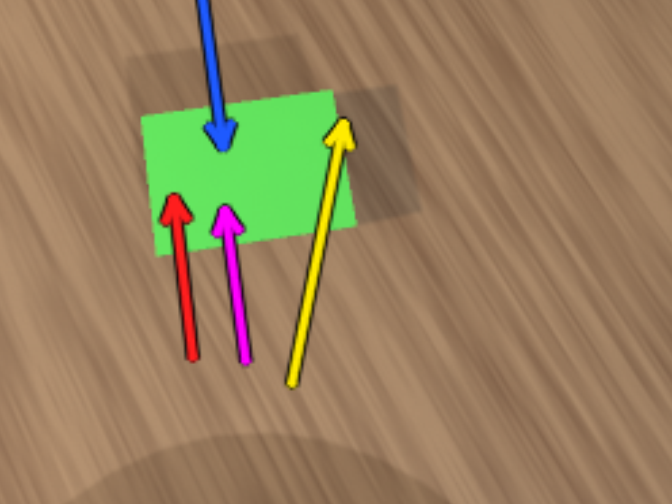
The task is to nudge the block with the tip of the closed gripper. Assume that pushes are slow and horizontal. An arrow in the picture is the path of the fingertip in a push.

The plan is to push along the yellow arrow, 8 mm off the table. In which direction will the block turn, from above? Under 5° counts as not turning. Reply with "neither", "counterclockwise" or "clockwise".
counterclockwise
